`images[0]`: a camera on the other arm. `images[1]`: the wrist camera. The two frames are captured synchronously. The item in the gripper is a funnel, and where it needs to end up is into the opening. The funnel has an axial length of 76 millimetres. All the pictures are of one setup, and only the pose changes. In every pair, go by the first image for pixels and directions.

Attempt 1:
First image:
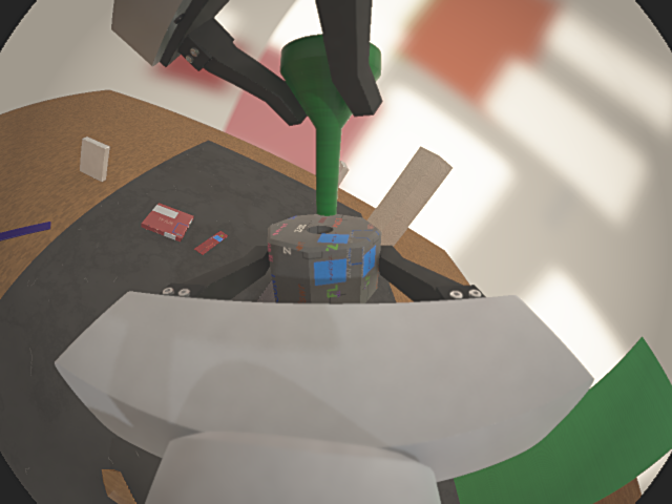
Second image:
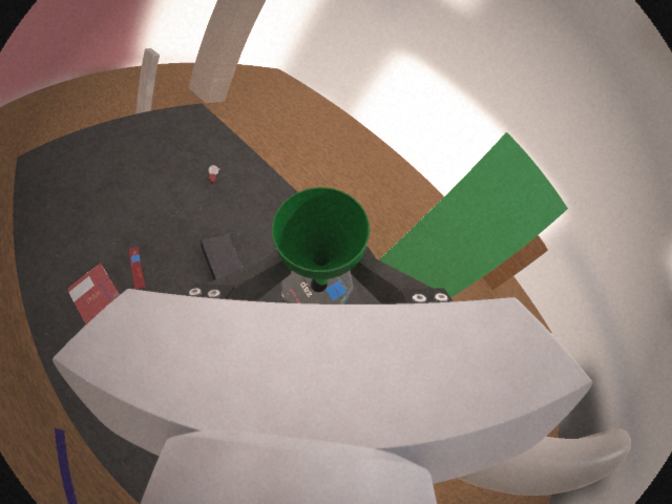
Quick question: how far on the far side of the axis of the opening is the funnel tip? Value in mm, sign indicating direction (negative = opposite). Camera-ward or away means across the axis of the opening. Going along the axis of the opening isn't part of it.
-1.0
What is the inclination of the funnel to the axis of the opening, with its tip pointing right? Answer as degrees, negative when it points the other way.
-1.9
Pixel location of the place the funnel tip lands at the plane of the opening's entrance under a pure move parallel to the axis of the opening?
[326, 230]

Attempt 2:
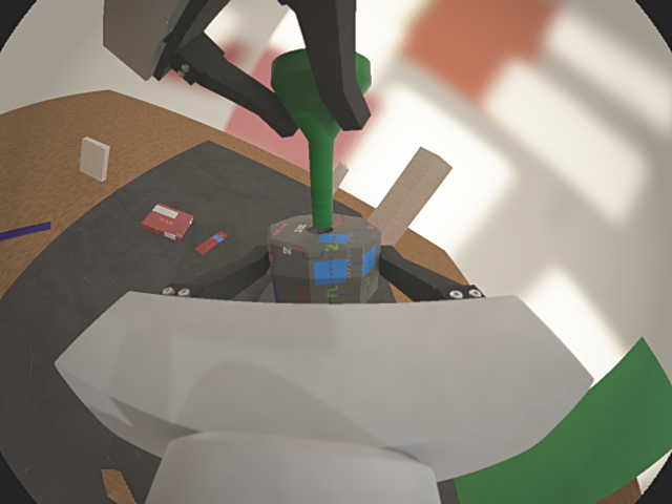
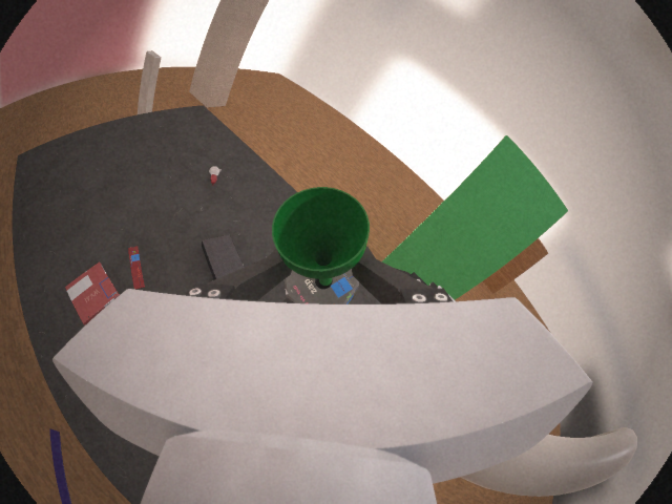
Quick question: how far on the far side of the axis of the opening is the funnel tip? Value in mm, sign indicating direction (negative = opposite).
-1.1
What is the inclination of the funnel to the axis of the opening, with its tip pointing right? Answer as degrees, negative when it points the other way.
0.0
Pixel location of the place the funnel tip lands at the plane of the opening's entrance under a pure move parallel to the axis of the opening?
[322, 230]

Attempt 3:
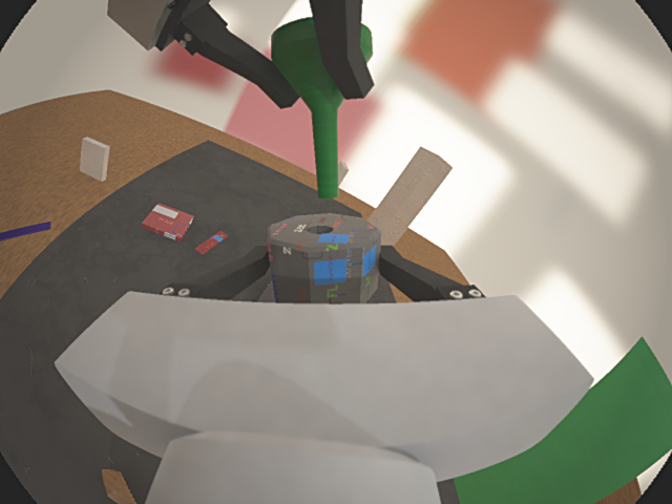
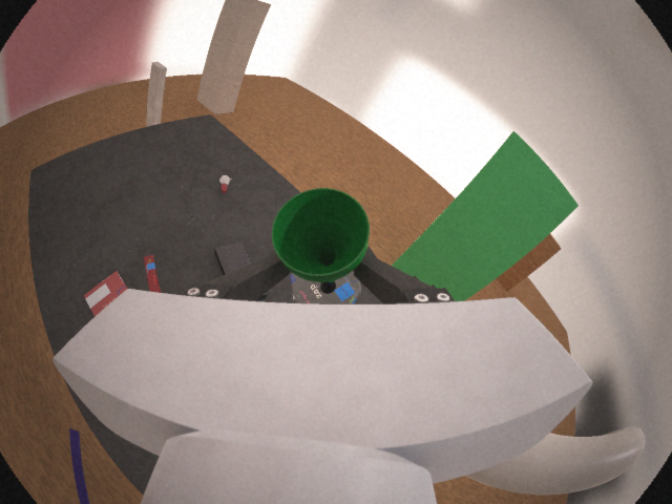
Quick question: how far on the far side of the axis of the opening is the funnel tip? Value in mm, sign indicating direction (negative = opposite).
-1.0
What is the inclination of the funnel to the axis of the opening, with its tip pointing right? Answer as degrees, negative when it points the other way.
2.1
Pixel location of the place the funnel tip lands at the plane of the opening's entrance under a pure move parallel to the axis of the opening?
[328, 230]
